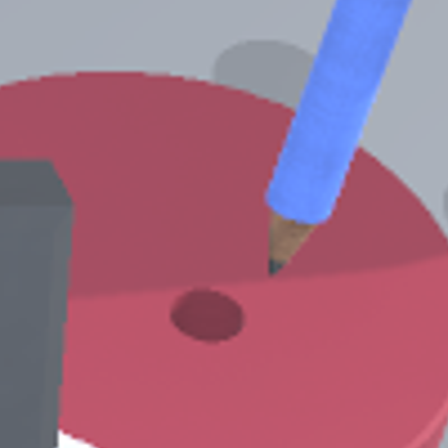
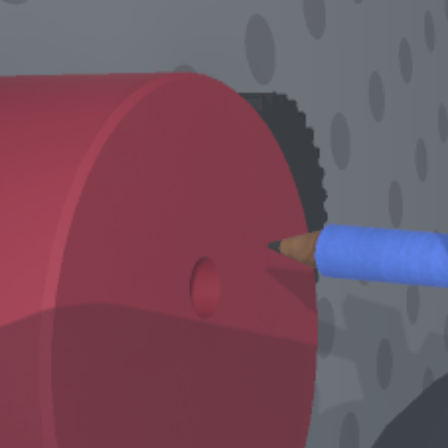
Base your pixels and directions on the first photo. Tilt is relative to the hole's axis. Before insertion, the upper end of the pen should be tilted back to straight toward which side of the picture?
Left

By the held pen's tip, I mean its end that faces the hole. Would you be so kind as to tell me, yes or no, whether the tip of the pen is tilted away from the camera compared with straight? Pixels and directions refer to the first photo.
No

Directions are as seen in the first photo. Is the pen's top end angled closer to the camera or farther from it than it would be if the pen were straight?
It's angled farther from the camera.

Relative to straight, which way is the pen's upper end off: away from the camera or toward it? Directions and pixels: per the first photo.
Its upper end is off away from the camera.

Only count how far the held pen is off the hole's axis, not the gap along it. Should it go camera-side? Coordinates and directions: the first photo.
No.

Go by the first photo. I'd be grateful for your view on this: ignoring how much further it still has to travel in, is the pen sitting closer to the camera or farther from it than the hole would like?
closer

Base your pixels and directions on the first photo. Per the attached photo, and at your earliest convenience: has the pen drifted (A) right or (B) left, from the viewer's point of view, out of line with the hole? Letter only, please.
A

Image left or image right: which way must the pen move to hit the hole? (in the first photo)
Image left
